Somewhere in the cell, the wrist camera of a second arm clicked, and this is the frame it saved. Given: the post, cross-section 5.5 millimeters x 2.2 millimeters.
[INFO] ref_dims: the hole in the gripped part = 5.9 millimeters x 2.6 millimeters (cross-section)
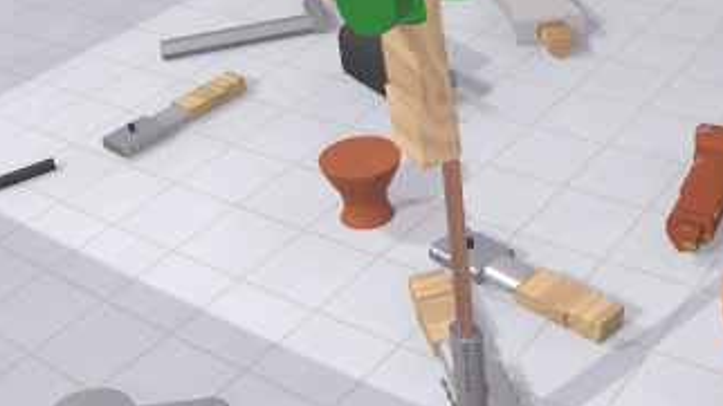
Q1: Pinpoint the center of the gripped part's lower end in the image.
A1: x=427, y=150
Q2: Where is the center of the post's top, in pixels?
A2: x=450, y=158
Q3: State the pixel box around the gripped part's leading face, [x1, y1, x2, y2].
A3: [393, 130, 463, 172]
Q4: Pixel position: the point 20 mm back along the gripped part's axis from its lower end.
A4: x=412, y=39
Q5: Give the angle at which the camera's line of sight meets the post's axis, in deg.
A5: 59.4°
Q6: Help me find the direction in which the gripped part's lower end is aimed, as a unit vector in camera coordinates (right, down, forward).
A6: [0.12, 0.86, 0.50]
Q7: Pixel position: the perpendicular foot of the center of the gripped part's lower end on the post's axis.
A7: x=442, y=68
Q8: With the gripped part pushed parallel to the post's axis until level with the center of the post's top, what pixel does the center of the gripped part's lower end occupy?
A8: x=437, y=249
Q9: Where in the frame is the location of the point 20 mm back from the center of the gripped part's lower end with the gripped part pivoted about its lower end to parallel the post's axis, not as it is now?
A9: x=416, y=37
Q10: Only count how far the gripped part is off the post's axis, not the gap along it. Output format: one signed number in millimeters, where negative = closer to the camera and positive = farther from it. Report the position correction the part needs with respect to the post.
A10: 30
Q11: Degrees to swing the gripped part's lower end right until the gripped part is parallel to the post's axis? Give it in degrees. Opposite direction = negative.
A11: -1.8
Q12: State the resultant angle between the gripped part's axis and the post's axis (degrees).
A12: 2.4°
